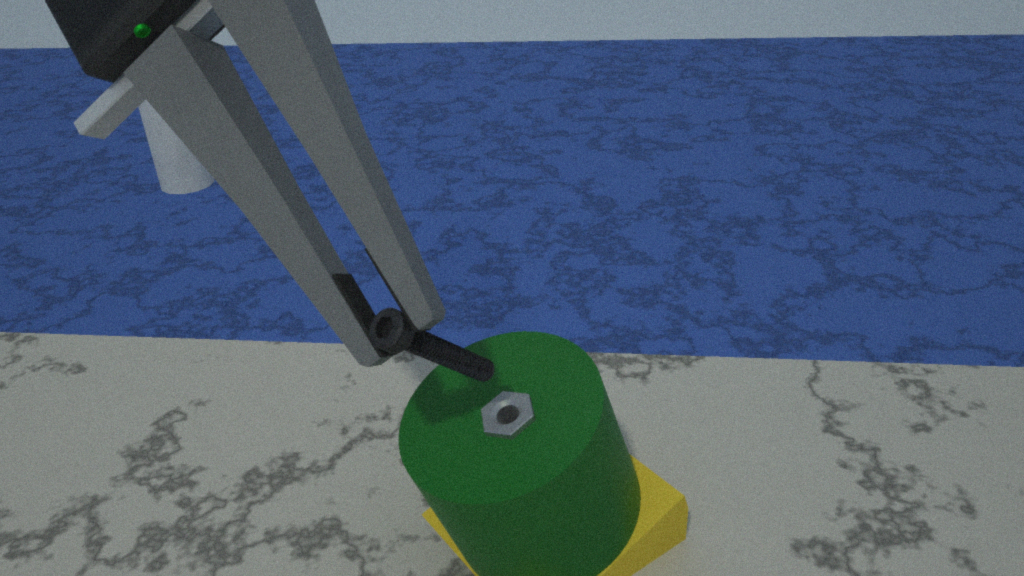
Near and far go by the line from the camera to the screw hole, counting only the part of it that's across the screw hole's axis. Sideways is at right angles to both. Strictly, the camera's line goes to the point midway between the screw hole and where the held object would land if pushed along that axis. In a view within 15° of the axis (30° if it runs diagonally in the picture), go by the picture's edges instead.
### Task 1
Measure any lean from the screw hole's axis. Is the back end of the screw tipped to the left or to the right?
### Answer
left

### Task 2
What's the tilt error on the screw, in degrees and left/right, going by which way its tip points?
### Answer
23° right

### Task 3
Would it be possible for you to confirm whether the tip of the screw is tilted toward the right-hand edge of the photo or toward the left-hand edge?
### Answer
It is tilted toward the right-hand edge.

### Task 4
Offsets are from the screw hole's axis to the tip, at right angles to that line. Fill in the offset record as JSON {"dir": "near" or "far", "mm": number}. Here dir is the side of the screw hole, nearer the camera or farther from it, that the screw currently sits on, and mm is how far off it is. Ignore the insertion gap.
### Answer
{"dir": "near", "mm": 1}

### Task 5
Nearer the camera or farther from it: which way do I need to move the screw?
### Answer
Farther from it.

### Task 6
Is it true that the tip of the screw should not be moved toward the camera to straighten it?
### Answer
No

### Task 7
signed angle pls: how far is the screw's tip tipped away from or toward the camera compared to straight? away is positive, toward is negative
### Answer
+17°
